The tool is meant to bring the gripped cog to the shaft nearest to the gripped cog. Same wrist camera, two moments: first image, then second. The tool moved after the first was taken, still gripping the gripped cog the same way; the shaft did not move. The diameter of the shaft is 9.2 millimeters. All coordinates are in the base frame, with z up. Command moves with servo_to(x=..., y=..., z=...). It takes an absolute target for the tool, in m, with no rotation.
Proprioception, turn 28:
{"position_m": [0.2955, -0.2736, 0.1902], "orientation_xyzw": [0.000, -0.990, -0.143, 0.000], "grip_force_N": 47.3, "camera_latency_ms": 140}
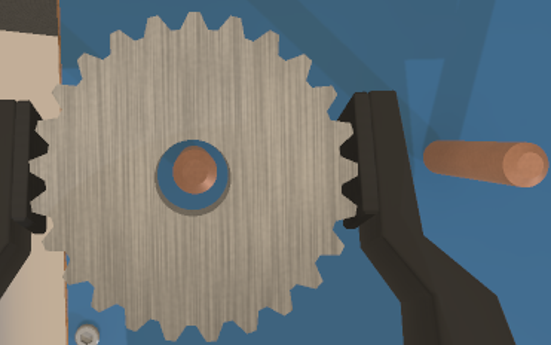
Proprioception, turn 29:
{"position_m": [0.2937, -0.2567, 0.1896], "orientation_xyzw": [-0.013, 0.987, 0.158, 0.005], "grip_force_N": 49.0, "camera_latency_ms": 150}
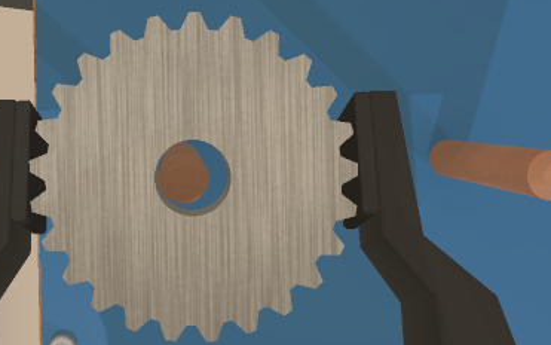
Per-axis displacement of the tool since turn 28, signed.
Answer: [-0.0018, 0.0169, -0.0006]

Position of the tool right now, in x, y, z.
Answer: [0.2937, -0.2567, 0.1896]
